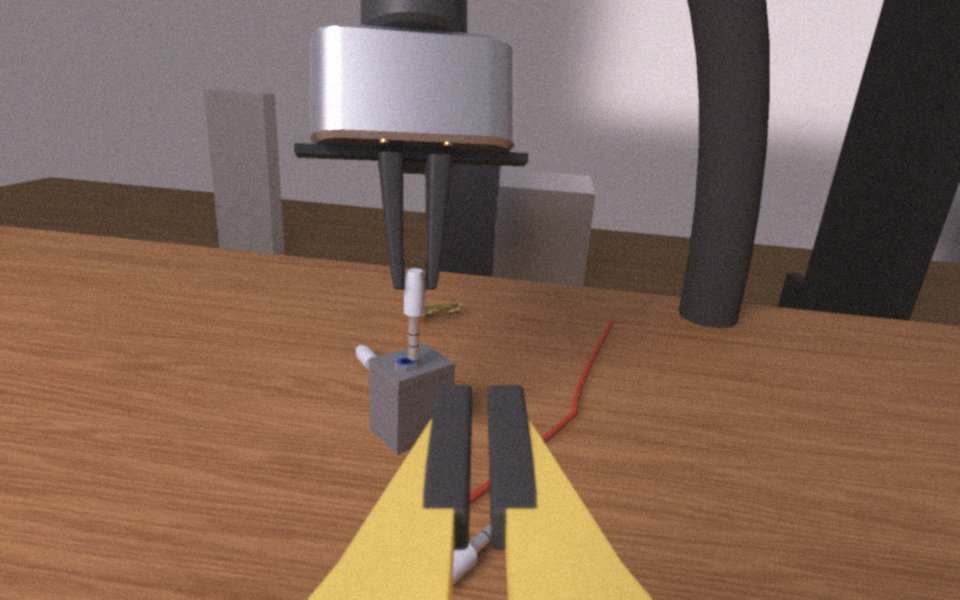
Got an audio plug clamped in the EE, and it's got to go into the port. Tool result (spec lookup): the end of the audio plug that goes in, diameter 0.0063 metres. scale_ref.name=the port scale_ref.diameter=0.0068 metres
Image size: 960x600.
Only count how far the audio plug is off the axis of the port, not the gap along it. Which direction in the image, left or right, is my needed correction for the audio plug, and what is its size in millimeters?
Left, 4.4 mm

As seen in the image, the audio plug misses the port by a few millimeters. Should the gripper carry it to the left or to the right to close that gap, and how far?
To the left, 4.4 mm
